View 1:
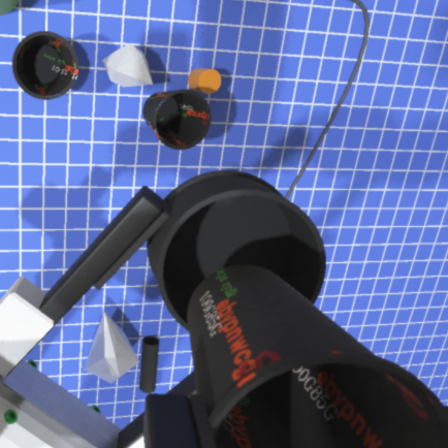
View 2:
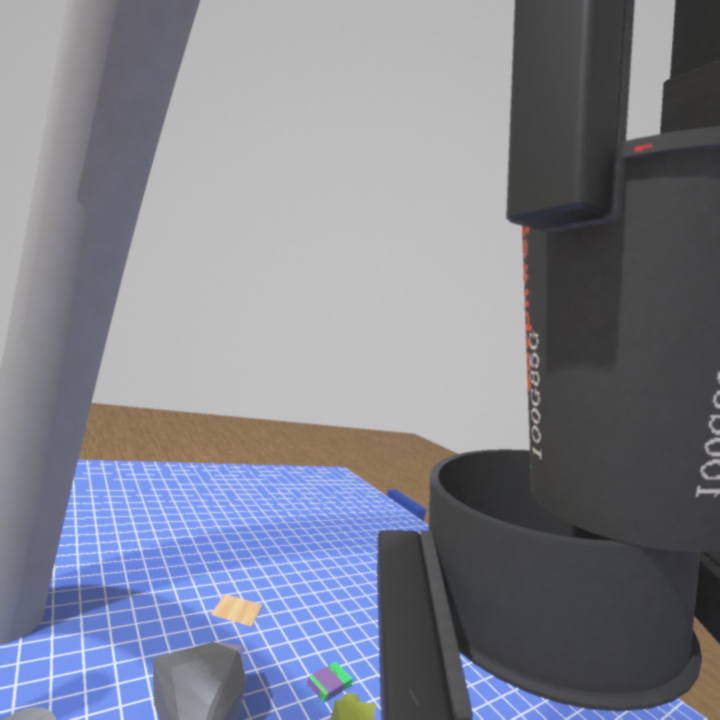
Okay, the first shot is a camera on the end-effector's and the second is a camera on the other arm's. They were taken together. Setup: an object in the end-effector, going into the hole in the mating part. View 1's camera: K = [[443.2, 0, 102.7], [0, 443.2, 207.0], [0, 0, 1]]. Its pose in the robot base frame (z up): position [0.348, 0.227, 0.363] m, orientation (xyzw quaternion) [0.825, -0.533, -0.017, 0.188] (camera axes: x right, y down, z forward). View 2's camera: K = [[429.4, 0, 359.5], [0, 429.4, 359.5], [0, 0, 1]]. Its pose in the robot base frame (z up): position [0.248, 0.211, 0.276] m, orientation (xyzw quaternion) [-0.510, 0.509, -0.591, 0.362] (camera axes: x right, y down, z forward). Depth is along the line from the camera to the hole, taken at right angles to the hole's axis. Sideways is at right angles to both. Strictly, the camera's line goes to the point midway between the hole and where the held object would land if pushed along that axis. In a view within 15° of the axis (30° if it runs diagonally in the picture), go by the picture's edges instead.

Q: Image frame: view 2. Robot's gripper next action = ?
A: Shift the object 12.5 mm to the left. Then push it straight in.
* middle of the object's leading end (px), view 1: x=240, y=314
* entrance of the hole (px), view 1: x=241, y=271
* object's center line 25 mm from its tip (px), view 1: x=268, y=364
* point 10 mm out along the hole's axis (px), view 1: x=251, y=285
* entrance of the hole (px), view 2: x=550, y=484
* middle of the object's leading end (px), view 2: x=625, y=504
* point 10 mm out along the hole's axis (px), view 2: x=553, y=435
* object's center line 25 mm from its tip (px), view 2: x=637, y=364
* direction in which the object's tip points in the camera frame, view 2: [-0.02, 0.99, 0.10]
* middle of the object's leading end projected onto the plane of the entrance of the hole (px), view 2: x=625, y=506
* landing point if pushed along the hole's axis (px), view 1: x=240, y=313

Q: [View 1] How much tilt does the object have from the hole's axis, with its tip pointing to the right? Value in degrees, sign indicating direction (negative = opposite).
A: 0

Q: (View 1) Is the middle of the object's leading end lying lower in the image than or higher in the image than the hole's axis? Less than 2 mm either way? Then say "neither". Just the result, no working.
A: lower
